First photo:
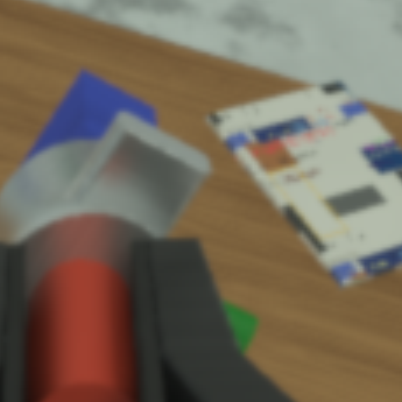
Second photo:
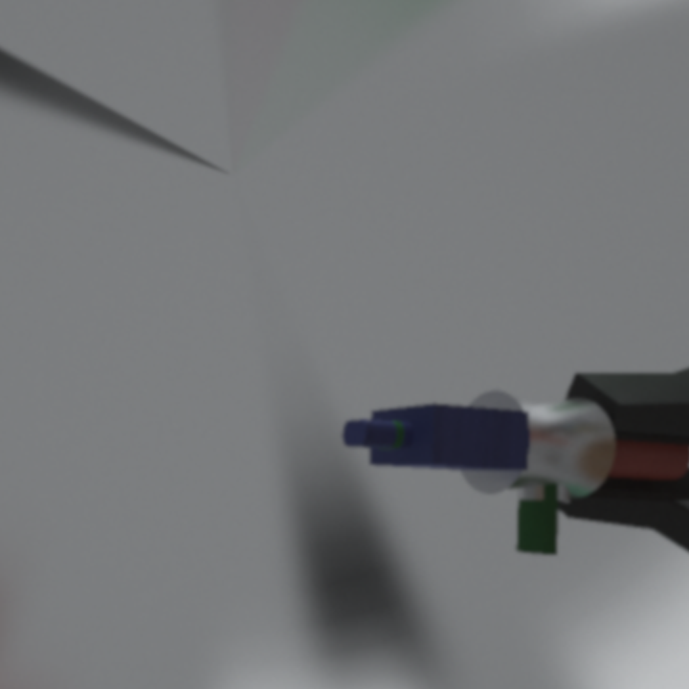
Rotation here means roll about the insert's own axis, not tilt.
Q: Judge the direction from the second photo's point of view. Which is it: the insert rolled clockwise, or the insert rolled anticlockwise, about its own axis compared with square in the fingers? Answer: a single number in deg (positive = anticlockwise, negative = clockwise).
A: 31
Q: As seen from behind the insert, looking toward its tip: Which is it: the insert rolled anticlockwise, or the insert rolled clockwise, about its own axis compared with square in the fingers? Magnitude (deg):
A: 31 deg clockwise
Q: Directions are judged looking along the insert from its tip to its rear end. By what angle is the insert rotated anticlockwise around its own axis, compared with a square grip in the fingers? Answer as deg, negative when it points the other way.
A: 31
